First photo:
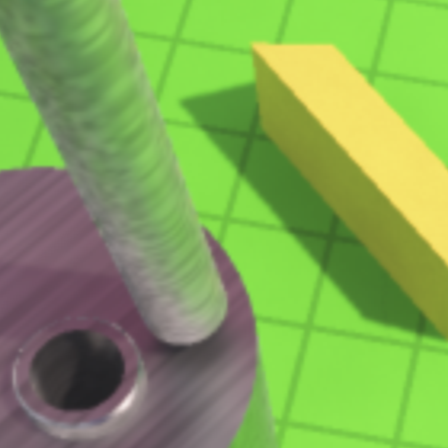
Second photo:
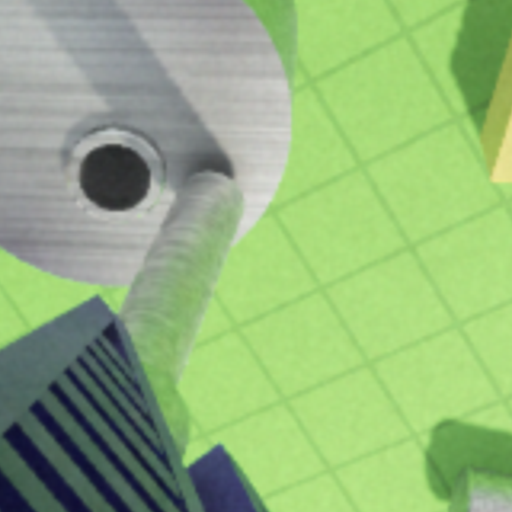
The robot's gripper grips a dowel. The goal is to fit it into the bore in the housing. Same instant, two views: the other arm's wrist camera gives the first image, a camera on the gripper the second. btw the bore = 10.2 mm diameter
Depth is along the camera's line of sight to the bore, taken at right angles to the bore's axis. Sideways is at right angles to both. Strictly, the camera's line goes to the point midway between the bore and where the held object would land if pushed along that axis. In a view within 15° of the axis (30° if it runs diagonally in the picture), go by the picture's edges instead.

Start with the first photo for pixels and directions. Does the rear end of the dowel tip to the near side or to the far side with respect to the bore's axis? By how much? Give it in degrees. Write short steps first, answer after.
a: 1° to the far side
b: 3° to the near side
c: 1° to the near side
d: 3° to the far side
If it were straight, the dowel would be seen about 36° from end-on
It's seen about 33° from end-on
Its rear end leans 36 - 33 = 3° to the near side, so its tip points to the far side
Final answer: b

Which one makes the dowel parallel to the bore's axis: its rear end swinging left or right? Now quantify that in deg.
5° right

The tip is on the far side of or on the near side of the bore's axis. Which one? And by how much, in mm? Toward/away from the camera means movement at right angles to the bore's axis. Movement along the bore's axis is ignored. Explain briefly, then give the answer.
The first photo: tip at (184,305), bore at (77,370)
The second photo: tip at (210,203), bore at (114,177)
Let g be the gap along the axis, d the offset away from the first photo's camera, and s the offset to the right in the first photo
s ≈ 13.2 mm
In the first photo it looks 2.1 mm out along the axis: 0.57 g + 0.82 d - 0.07 s = 2.1
In the second photo it looks -1.3 mm out along the axis: 0.41 g - 0.9 d + 0.11 s = -1.3
Solving: g = 0.5 mm, d = 3.3 mm
Final answer: 3.3 mm to the far side

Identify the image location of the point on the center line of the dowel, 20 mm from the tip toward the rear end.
(135,191)

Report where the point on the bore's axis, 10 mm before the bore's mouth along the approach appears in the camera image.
(51,314)

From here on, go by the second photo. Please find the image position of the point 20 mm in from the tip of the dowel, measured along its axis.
(181,269)

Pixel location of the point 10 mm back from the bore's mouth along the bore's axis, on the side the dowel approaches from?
(103,207)

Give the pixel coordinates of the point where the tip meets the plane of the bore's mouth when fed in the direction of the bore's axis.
(210,201)

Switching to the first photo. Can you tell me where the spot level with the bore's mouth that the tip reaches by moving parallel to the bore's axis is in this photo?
(185,309)
